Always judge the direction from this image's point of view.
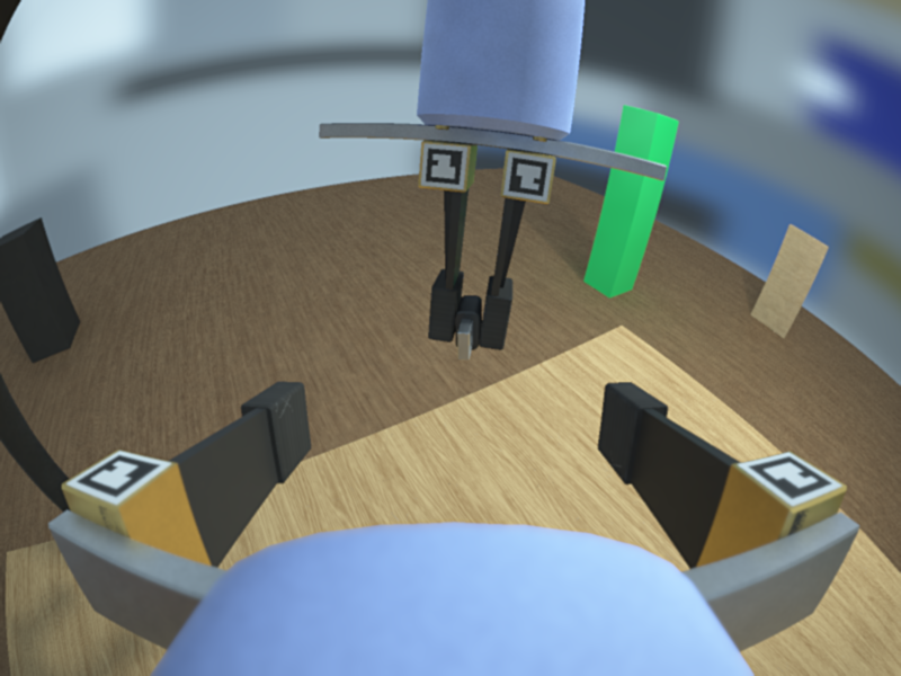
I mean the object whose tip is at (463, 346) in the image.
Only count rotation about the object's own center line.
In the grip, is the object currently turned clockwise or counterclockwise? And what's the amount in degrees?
counterclockwise, 6°
